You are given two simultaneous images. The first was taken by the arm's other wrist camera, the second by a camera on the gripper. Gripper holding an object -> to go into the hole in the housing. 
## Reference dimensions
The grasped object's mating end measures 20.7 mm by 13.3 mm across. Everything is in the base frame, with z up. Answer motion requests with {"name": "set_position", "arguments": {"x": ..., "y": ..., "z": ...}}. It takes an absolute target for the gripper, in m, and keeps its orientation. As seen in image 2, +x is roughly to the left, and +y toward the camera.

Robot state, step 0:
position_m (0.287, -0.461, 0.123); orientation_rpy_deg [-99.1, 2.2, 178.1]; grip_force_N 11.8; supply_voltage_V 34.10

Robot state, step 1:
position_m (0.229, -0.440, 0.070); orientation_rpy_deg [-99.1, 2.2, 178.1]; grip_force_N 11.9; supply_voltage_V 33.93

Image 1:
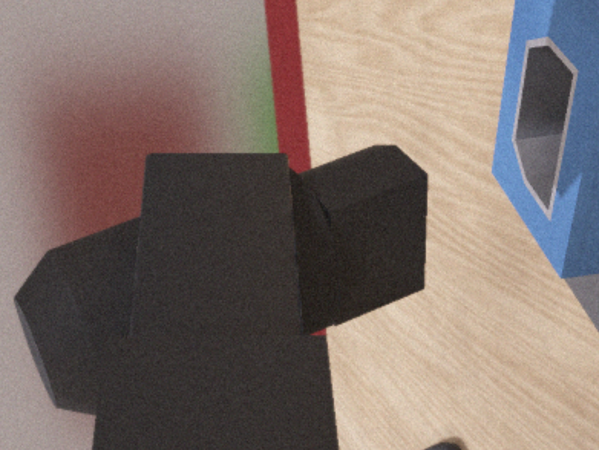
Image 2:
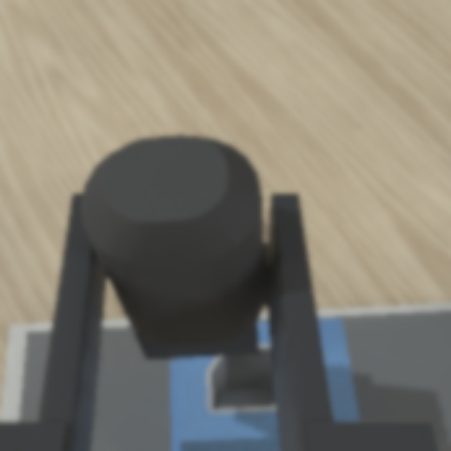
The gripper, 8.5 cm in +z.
{"name": "set_position", "arguments": {"x": 0.229, "y": -0.440, "z": 0.155}}
